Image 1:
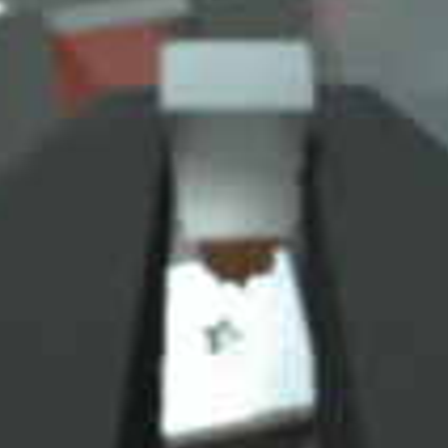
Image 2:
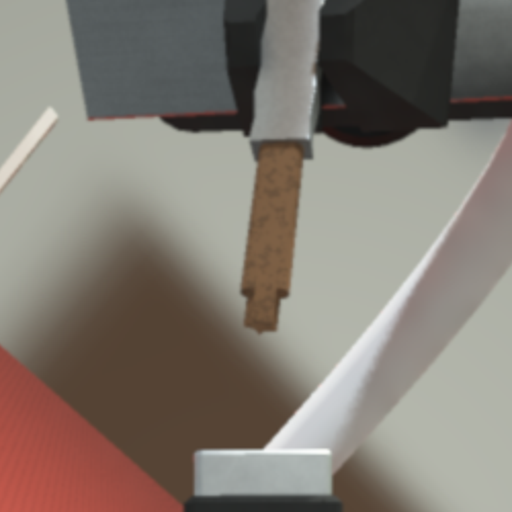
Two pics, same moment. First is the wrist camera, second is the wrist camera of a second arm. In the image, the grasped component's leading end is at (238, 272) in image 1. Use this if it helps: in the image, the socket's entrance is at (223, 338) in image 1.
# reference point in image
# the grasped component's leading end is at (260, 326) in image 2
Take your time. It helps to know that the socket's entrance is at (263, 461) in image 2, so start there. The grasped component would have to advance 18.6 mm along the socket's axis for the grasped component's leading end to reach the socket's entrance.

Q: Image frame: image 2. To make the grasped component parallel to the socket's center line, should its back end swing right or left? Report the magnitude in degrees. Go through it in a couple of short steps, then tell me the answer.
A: Tip at (260, 326)
30 mm back along its center line: (284, 126)
If it were straight, that would be at (259, 106)
The difference has a component of 25.2 px right
At about 7.07 px/mm, that's 25.2 / 7.07 = 3.6 mm
Its back end leans asin(3.6 / 30) = 7° that way, so its tip points left
=> left, 7°

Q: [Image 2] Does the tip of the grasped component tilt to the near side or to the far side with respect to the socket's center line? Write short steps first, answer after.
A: Tip at (260, 326)
30 mm back along its center line: (284, 126)
If it were straight, that would be at (259, 106)
The difference has a component of 16.7 px to the far side
At about 4.81 px/mm, that's 16.7 / 4.81 = 3.5 mm
Its back end leans asin(3.5 / 30) = 7° that way, so its tip points to the near side
=> near side
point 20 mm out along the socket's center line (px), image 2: (262, 320)
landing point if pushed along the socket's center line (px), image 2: (261, 460)
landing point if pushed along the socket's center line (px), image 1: (222, 325)

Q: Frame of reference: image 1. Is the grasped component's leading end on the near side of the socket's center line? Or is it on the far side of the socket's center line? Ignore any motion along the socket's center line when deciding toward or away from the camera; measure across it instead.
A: far side

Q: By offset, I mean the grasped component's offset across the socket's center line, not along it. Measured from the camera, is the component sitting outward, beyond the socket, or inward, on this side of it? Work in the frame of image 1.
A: Outward
